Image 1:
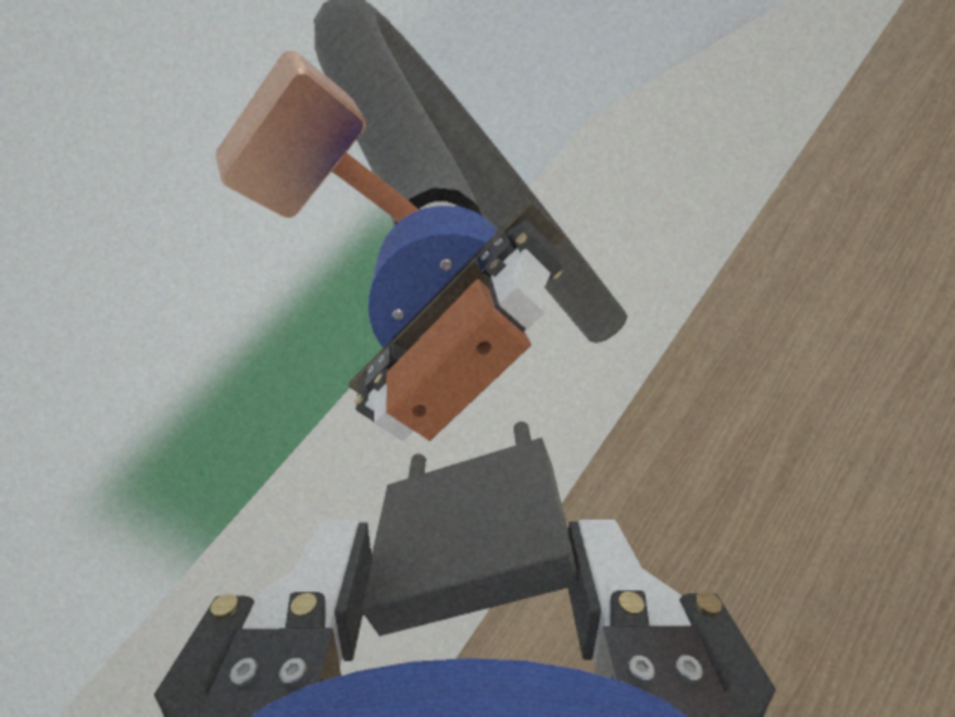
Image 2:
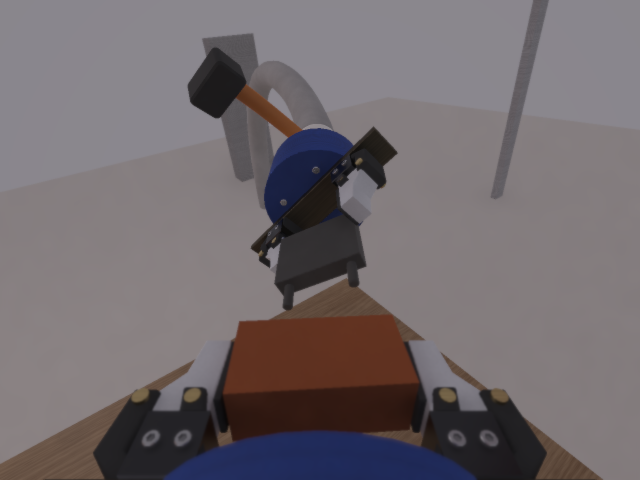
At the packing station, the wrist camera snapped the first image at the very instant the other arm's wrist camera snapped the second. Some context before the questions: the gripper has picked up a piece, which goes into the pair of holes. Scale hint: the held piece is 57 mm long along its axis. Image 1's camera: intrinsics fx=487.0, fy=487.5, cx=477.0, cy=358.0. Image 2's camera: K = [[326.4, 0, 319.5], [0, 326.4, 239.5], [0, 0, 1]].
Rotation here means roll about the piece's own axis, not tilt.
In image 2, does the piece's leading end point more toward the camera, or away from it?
Toward

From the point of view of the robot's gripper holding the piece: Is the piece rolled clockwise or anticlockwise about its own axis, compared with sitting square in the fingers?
Anticlockwise

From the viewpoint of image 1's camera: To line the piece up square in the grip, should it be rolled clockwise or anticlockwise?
Clockwise

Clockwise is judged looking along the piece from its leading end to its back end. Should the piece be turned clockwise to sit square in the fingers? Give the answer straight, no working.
No

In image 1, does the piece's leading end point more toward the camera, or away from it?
Away

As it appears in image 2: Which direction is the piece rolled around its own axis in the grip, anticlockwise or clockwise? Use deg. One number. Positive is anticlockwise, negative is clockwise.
-21
